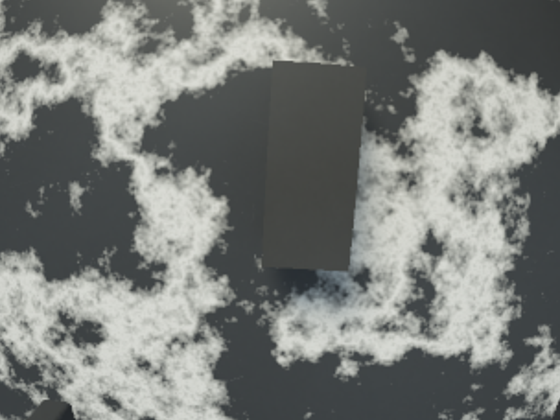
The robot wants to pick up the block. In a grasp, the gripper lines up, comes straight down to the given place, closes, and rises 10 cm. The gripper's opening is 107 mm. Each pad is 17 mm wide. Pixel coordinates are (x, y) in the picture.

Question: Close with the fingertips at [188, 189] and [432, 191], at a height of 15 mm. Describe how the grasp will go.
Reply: It's held firmly, and lifts cleanly.
